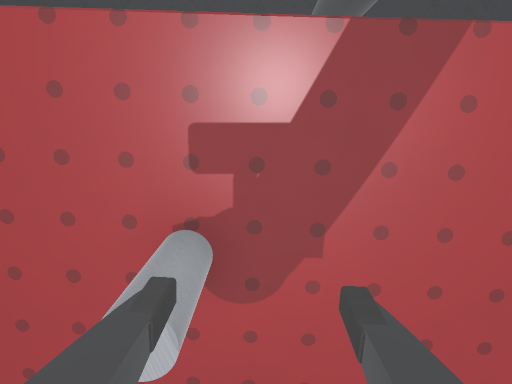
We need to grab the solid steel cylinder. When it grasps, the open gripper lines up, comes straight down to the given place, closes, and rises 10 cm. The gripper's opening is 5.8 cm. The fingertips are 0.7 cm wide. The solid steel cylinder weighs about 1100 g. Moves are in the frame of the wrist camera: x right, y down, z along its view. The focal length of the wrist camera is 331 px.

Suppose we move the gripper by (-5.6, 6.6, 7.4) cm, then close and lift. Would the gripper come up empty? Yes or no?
Yes

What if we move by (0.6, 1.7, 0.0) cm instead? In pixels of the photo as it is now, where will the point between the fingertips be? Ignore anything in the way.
(275, 342)

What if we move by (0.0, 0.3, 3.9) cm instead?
(257, 275)
